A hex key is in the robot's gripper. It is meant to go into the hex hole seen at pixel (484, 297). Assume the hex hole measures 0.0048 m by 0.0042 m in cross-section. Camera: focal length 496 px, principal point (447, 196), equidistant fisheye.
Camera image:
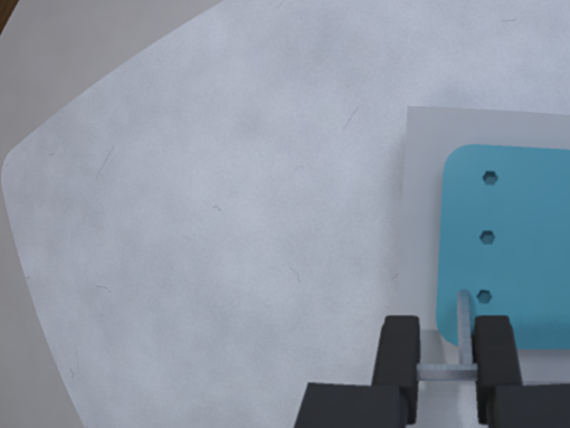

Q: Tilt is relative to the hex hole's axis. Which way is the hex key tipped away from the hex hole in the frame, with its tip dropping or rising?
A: rising

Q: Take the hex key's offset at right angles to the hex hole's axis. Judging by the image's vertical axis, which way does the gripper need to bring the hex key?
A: Down

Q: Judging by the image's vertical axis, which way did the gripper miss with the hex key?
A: Up

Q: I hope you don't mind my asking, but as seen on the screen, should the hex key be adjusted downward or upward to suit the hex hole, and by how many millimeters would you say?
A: Downward, 1.9 mm

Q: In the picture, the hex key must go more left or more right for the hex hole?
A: More right
